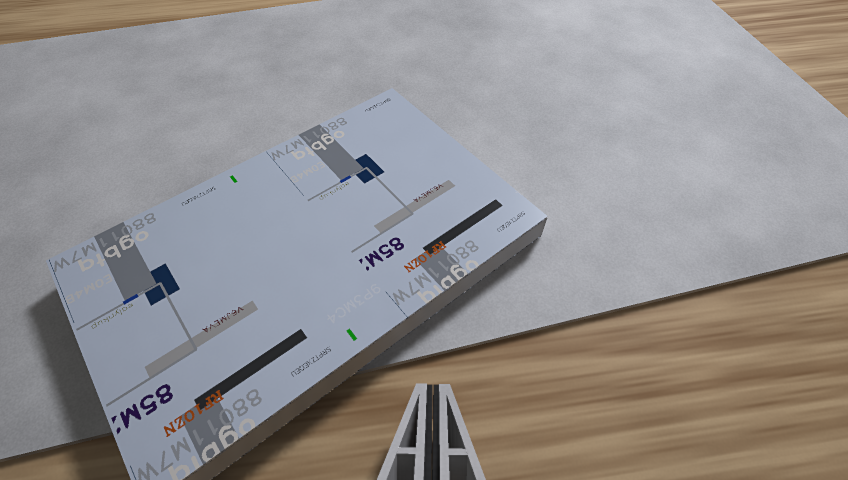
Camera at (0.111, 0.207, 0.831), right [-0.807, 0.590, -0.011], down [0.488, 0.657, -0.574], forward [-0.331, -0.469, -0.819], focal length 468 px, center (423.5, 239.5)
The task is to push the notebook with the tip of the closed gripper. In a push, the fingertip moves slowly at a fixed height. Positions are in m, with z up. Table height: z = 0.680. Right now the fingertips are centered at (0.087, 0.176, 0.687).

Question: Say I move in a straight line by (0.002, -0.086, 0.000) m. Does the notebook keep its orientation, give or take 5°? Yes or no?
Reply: Yes

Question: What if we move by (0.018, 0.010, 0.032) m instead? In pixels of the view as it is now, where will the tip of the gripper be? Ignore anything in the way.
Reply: (396, 453)

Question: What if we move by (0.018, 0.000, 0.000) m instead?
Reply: (382, 444)

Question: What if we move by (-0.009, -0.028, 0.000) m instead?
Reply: (404, 320)

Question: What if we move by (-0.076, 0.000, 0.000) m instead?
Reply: (603, 277)

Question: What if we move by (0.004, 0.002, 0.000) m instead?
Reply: (426, 418)

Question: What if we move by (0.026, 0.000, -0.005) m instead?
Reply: (362, 464)

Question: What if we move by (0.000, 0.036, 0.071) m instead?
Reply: (585, 474)

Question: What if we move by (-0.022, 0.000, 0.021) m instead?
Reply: (496, 337)
